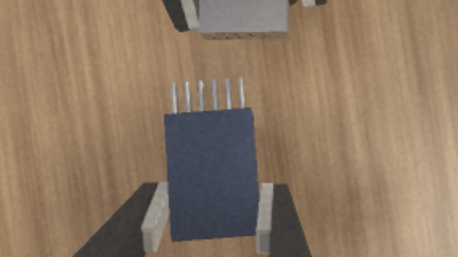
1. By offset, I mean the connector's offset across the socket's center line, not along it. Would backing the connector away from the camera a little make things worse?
No
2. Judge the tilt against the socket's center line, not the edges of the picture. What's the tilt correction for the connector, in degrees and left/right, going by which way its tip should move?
4° right
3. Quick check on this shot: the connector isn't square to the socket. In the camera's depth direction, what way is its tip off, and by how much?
Away from the camera, 4°
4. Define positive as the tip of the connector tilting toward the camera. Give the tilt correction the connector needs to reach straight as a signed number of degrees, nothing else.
4
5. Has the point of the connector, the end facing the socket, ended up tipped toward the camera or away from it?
Away from it
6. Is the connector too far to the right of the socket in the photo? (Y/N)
N
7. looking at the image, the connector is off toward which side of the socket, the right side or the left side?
the left side
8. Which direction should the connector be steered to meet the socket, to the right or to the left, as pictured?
It should be steered to the right.
